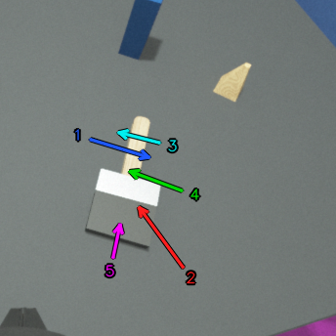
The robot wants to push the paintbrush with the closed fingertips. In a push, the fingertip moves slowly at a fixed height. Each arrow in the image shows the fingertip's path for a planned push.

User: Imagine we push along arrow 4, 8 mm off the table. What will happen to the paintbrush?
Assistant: It slides, and turns counterclockwise by about 25° (seen from above).
